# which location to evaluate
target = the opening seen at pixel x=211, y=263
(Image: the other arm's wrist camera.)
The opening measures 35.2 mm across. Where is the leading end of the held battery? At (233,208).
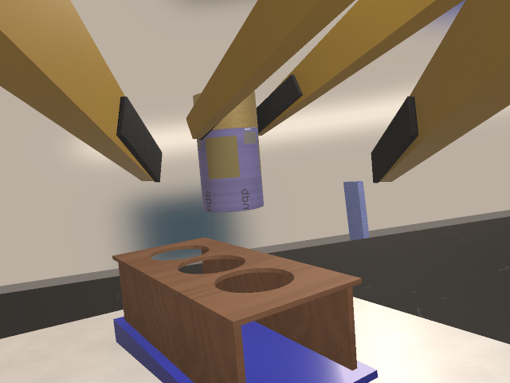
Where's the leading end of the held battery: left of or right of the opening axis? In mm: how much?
Right, 14.3 mm
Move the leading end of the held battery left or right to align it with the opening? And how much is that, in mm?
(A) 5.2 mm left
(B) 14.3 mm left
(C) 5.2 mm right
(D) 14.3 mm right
B
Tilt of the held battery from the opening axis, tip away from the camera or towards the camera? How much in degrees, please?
0°
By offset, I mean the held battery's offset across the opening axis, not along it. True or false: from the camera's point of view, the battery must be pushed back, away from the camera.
False
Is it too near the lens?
No
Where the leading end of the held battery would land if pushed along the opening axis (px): (237,254)
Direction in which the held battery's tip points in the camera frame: [0.08, 0.99, 0.09]
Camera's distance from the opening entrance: 22.3 cm
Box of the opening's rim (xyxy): [176, 255, 245, 274]
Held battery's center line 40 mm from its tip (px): (227,134)
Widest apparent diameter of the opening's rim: 69 px
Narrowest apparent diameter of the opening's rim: 17 px
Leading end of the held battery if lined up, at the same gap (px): (206,214)
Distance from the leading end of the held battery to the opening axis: 20.4 mm
